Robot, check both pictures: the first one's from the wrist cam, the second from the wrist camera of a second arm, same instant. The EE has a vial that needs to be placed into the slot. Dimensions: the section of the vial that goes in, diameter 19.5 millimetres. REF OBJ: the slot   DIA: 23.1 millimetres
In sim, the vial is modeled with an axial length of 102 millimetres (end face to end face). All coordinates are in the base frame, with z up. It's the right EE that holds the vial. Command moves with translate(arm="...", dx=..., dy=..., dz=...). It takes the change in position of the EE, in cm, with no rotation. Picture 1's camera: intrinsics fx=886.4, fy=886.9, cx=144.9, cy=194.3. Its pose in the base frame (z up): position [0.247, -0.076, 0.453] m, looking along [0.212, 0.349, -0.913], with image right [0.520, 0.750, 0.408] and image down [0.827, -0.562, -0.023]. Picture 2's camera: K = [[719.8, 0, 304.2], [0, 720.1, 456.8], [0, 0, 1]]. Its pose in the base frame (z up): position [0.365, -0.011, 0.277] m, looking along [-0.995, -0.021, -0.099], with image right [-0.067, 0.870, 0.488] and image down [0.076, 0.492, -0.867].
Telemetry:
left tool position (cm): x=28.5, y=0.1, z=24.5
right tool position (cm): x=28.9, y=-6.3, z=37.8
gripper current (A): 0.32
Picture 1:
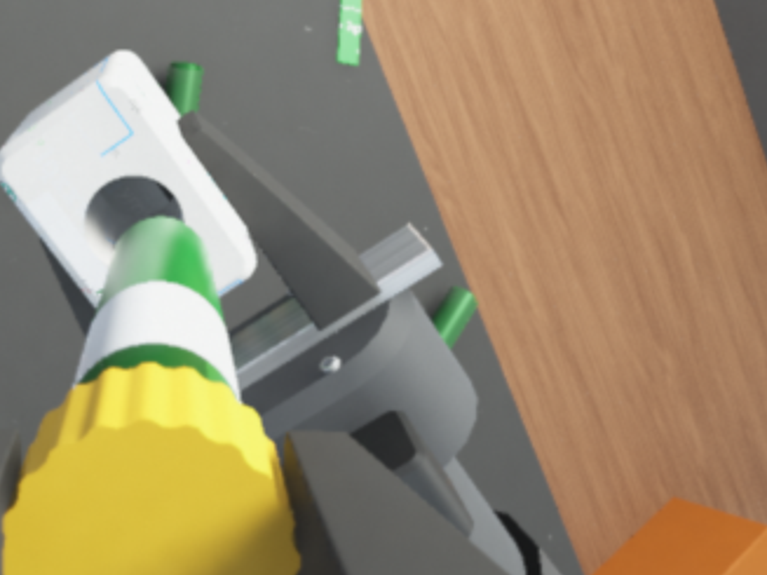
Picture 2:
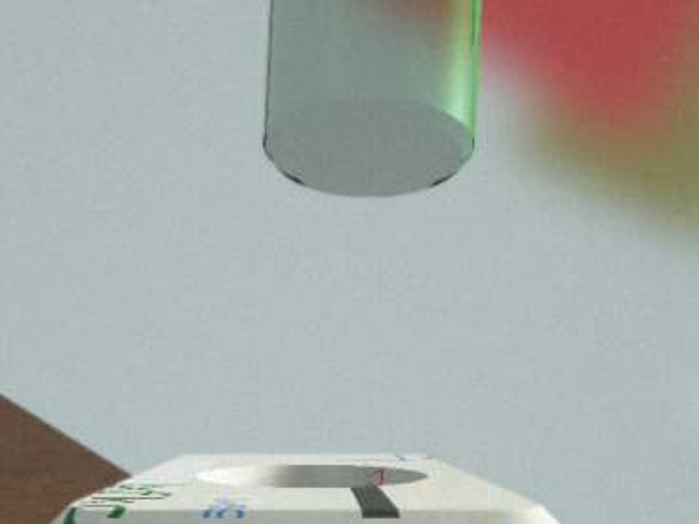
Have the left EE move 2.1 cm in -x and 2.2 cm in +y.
translate(arm="left", dx=-2.1, dy=2.2, dz=0.0)
